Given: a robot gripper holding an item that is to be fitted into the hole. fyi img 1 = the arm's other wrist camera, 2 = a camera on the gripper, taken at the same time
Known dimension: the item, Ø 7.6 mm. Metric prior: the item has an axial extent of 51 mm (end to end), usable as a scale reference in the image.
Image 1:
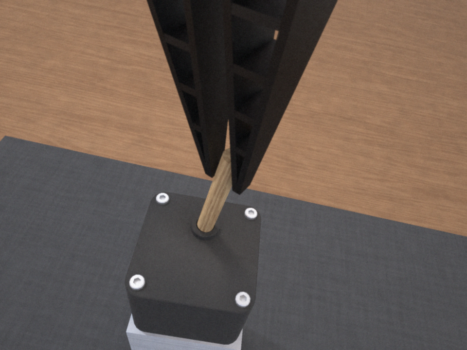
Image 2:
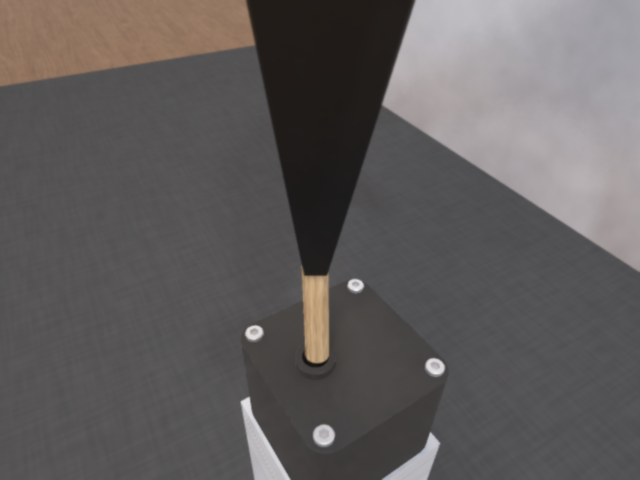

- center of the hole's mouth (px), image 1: [205, 224]
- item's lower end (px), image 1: [205, 224]
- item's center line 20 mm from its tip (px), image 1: [214, 202]
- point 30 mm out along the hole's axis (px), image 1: [211, 183]
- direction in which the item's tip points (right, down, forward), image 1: [-0.25, 0.58, 0.78]
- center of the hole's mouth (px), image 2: [315, 356]
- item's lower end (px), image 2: [317, 354]
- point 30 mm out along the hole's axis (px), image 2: [315, 291]
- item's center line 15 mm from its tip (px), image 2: [316, 319]
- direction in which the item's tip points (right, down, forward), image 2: [0.01, 0.84, 0.54]
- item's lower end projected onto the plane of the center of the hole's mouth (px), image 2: [317, 355]
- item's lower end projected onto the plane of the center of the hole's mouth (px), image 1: [205, 225]
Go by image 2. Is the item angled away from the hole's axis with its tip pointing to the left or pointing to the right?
right
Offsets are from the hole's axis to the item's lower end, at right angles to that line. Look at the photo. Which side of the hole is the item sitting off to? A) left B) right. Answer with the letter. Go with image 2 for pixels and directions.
B
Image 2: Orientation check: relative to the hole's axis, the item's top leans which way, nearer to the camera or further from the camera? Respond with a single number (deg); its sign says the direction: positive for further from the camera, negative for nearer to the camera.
8
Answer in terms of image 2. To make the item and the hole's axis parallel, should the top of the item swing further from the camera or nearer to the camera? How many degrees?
8° nearer
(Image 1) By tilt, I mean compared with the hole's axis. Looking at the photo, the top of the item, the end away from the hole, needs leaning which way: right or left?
left
